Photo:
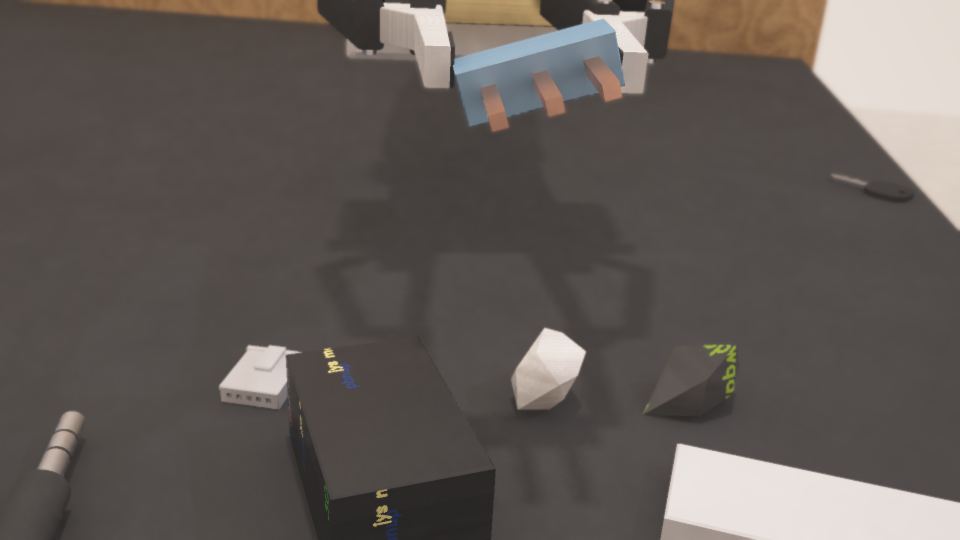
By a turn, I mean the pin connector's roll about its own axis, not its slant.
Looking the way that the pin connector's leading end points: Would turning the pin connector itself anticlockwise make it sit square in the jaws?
yes

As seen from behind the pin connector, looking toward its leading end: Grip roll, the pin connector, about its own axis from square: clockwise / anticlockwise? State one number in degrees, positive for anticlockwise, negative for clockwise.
-17
